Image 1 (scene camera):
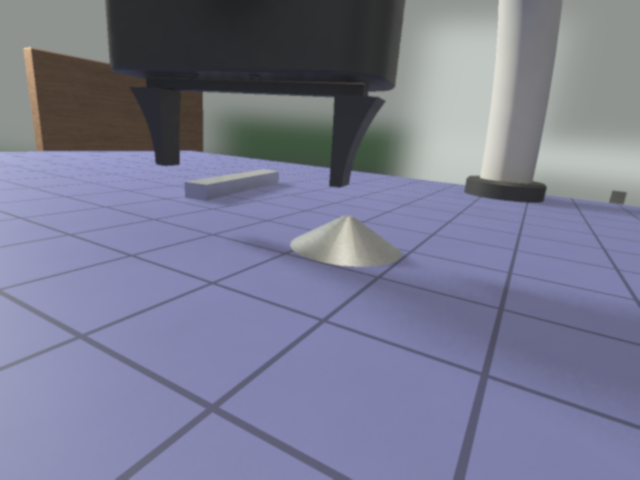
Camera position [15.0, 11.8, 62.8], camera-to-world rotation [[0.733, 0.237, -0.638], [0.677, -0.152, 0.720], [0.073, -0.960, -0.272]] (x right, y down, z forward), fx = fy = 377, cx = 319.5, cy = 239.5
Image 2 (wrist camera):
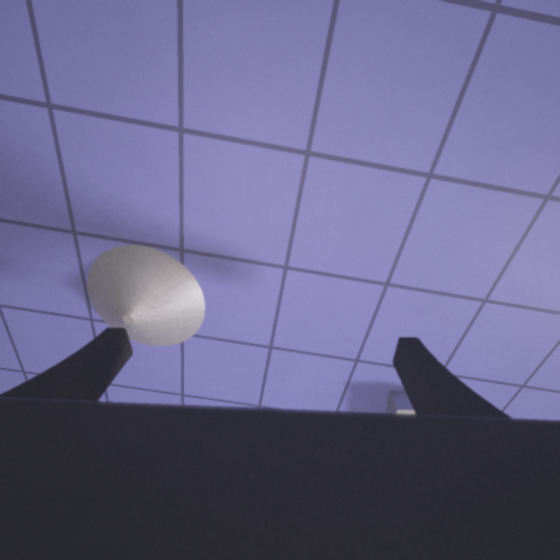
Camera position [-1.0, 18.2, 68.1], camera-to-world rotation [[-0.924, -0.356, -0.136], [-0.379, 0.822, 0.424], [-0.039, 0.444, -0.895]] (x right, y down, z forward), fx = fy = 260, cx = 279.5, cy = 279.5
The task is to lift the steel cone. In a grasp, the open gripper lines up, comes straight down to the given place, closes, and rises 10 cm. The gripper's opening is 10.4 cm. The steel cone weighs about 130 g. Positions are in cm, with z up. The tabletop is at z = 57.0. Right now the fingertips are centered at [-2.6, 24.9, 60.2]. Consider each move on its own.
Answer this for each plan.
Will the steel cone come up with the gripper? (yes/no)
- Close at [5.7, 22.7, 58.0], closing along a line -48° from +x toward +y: no
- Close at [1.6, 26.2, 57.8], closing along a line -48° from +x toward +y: no
